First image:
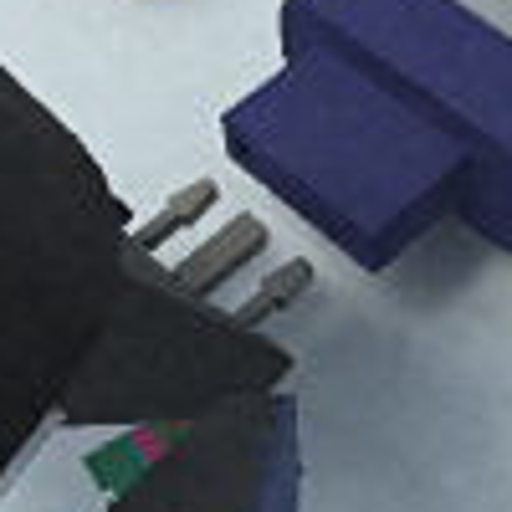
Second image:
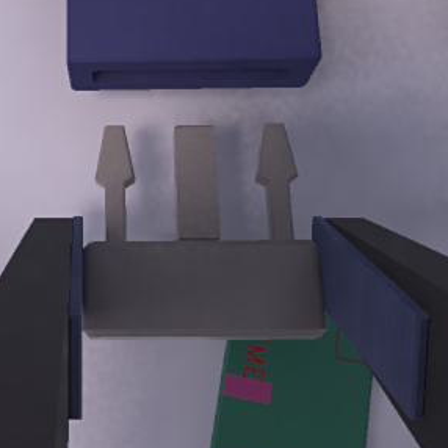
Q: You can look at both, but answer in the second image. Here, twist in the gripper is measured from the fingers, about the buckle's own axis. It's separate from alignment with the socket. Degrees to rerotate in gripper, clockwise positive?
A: +2.6°
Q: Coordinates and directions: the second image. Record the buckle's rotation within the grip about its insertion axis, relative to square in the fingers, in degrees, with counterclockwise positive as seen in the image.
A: +2.6°
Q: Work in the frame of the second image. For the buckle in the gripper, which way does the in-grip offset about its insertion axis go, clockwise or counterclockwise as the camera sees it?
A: counterclockwise
